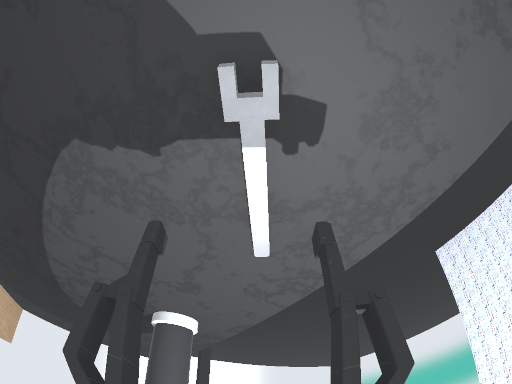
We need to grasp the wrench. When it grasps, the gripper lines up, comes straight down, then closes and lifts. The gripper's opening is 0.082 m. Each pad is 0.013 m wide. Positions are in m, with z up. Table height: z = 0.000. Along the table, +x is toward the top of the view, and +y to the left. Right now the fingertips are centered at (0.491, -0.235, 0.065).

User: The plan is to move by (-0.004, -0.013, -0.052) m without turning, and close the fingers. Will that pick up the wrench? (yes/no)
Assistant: no

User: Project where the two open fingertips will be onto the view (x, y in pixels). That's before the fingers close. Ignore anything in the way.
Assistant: (202, 175) and (318, 175)

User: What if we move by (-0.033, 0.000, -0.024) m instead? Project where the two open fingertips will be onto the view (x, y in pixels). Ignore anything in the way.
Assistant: (184, 233) and (300, 234)
